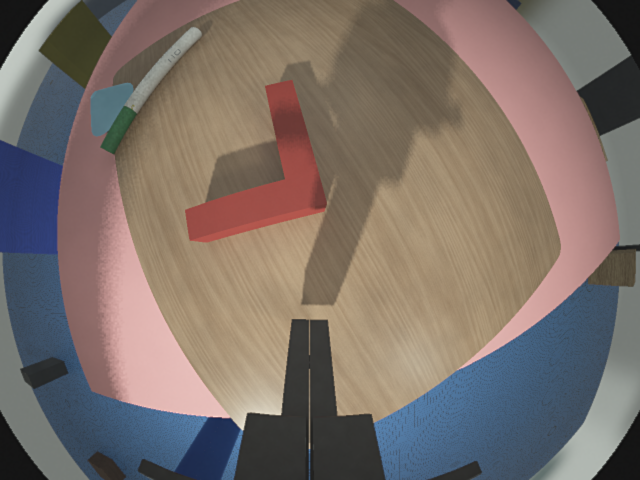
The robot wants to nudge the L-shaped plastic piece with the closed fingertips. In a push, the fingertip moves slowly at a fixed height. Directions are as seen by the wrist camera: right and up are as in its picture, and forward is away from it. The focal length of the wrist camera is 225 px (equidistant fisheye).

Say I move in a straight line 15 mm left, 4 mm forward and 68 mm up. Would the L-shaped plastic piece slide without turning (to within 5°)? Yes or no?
Yes

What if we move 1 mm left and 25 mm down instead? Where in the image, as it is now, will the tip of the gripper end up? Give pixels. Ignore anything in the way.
[307, 365]

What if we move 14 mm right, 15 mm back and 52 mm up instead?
[340, 228]

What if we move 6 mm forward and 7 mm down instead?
[310, 335]

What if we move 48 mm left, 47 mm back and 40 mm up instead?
[168, 257]
